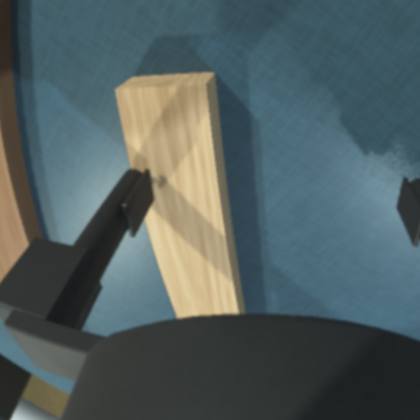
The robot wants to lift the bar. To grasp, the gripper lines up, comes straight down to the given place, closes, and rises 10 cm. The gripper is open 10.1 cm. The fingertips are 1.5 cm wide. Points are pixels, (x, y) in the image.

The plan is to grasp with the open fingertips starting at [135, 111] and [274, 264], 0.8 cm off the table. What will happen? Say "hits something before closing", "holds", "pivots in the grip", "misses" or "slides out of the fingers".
hits something before closing
